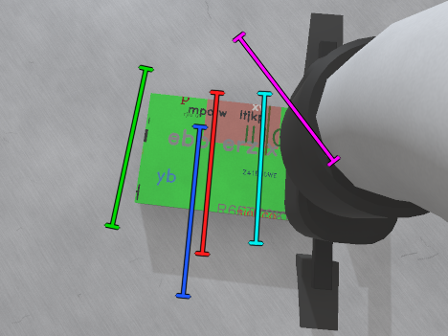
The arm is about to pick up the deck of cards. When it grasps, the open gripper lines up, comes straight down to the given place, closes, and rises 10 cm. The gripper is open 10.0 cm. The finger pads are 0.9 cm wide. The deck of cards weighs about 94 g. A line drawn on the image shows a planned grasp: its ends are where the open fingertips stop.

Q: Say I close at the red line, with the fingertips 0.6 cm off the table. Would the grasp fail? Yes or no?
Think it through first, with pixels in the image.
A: Open fingertips: (202, 253) and (217, 92)
Way in: clear.
The fingers overlap it by 1.3 cm from their tips.
Width at the pads: 6.6 cm
Once gripped, the pads press on it head-on.
Weight: about 94 g
Center of mass: (220, 156), 0.6 cm horizontally from the middle of where it's gripped
The pads can hold that.
Answer: No
